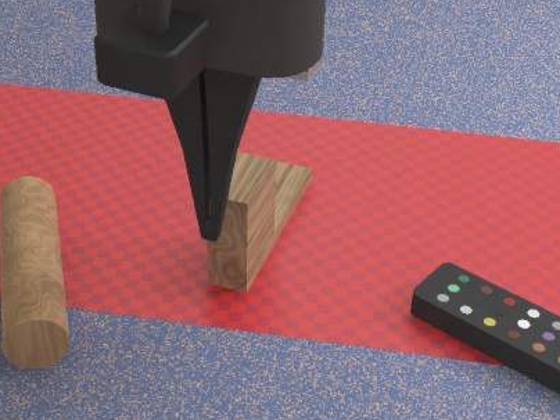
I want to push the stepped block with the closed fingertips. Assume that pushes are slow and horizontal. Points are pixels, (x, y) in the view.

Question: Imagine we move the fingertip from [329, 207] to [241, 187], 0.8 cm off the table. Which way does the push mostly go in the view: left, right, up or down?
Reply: left

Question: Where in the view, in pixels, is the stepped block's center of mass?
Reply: [249, 217]

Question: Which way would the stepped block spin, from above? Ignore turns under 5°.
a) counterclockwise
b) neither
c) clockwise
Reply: a
